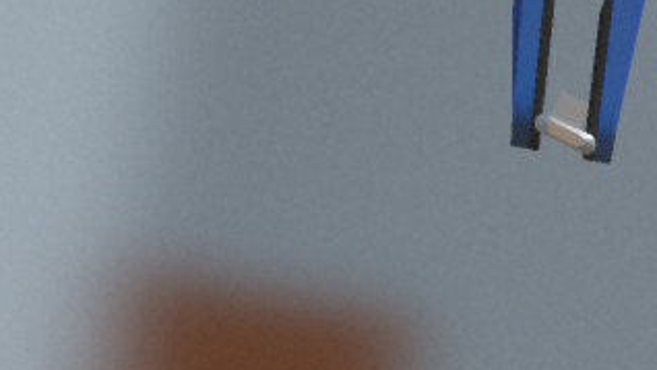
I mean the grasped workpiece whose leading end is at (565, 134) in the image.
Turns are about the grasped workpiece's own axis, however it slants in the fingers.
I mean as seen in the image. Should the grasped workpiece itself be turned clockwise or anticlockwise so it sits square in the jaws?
anticlockwise
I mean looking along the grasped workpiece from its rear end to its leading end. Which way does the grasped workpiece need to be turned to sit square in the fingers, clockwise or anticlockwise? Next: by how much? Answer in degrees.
15° clockwise
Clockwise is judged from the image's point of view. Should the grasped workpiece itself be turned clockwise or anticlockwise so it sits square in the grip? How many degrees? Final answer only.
15° anticlockwise
